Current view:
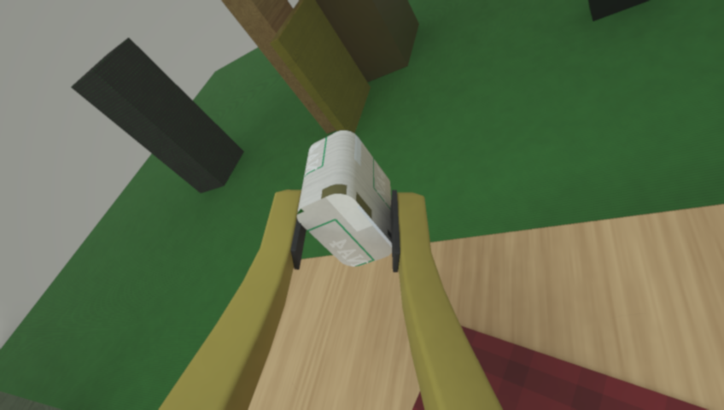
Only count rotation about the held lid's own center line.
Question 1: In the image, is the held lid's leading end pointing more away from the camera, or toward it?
Away
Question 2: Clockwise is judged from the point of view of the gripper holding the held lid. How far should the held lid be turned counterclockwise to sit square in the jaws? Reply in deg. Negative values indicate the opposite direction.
-31
